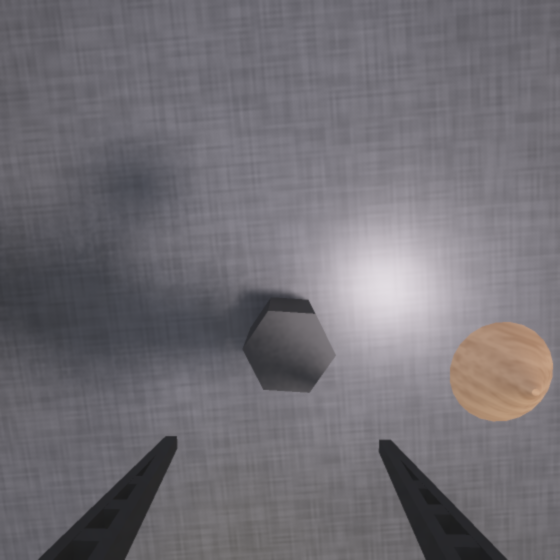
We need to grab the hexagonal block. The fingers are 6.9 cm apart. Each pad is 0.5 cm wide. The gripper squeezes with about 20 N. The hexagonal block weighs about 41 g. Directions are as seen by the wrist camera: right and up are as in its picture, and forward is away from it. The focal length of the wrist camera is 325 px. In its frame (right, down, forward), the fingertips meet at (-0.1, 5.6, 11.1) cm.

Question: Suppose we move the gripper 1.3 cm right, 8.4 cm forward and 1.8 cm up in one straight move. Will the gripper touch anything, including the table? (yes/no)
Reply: yes
